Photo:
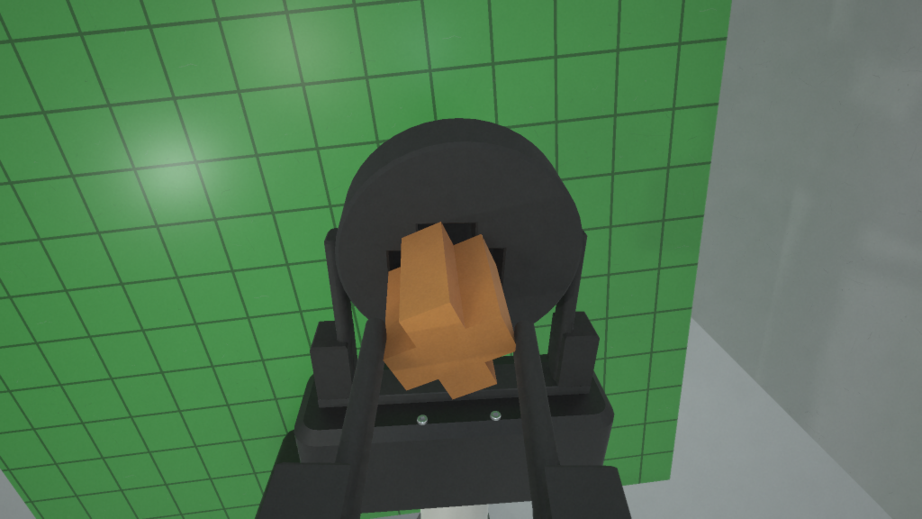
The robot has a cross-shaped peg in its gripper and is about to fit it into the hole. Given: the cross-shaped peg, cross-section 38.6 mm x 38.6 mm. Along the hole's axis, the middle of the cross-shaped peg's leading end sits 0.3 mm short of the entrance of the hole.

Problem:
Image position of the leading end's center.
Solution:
[442, 268]
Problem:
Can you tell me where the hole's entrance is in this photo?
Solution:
[446, 273]
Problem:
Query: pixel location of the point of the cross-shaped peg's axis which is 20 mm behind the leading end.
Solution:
[446, 301]
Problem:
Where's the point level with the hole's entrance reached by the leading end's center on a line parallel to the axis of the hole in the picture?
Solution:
[442, 268]
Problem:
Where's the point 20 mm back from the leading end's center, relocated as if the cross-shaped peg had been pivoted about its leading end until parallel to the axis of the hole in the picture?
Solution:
[445, 301]
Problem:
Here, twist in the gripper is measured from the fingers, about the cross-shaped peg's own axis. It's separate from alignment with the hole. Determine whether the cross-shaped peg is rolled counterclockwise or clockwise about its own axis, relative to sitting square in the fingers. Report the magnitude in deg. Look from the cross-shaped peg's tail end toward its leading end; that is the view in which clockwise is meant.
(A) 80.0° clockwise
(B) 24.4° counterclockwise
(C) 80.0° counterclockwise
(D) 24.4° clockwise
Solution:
B
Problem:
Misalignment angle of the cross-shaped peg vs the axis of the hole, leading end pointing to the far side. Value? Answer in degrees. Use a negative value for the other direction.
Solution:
+0.2
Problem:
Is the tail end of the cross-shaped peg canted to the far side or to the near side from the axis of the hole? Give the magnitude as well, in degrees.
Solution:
0.2° to the near side
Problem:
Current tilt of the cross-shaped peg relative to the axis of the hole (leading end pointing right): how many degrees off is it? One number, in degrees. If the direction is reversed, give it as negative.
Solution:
-0.3
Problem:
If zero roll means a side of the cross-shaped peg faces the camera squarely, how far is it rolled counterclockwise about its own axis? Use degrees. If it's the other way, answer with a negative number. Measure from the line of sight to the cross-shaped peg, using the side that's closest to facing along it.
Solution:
+19.6
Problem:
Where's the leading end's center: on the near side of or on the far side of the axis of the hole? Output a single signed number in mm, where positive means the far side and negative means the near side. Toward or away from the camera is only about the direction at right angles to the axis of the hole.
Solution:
-2.7
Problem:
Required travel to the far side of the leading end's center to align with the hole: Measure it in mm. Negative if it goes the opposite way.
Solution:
+2.7
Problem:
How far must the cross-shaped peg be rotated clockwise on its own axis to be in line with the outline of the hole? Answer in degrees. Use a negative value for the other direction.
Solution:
+24.3
